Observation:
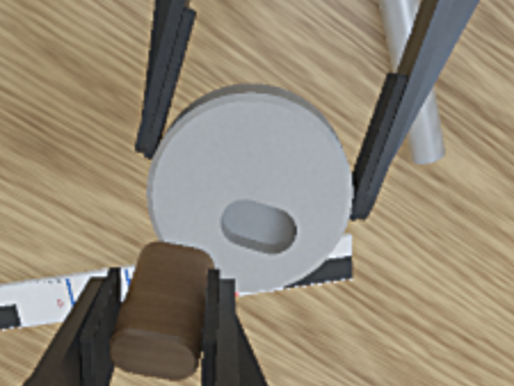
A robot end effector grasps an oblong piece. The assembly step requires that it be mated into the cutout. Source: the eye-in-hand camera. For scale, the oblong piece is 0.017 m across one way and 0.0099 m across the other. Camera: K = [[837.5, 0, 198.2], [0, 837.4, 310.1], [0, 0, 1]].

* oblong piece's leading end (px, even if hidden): (176, 262)
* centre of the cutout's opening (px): (258, 227)
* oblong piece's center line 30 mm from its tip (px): (158, 333)
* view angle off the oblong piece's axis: 27 degrees
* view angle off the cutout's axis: 18 degrees
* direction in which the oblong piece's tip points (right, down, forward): [0.09, -0.49, 0.86]
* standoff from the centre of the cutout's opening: 27.4 mm
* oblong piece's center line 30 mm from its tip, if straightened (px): (161, 319)
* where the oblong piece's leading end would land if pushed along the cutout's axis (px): (187, 224)

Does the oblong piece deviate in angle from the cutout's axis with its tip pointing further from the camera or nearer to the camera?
nearer

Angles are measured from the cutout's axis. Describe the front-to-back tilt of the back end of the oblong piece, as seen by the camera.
Leaning away from the camera

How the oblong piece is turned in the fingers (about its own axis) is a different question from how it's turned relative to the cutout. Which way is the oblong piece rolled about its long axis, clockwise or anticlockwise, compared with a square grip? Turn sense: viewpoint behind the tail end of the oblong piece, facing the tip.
clockwise

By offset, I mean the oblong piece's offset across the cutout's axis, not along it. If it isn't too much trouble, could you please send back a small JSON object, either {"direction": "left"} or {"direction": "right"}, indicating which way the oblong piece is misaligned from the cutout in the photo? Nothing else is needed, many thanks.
{"direction": "left"}

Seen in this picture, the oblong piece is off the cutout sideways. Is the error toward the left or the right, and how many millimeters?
Toward the left, 17.7 mm

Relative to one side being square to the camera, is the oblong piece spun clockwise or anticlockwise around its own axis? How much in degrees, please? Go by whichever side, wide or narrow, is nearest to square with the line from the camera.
anticlockwise, 4 degrees
